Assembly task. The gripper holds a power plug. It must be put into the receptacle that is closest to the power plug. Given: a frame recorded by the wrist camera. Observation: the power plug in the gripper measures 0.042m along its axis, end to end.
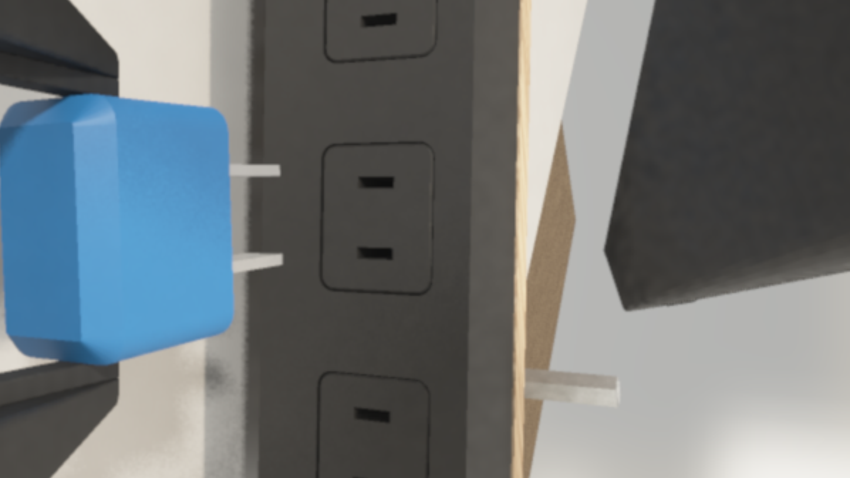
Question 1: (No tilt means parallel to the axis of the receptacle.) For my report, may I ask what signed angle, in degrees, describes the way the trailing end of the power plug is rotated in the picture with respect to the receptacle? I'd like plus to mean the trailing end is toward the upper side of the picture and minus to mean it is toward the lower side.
-3°
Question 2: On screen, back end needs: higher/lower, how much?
Higher, 3°
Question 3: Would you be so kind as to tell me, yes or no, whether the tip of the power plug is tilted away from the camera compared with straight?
No
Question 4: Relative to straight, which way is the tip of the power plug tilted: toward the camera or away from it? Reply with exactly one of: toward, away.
toward
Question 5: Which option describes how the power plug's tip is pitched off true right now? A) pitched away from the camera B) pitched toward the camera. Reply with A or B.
B
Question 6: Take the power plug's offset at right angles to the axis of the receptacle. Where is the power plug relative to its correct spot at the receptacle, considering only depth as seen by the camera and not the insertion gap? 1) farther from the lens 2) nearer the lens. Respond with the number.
1
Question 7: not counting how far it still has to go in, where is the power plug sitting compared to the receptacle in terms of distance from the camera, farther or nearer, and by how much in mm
farther, 3.5 mm
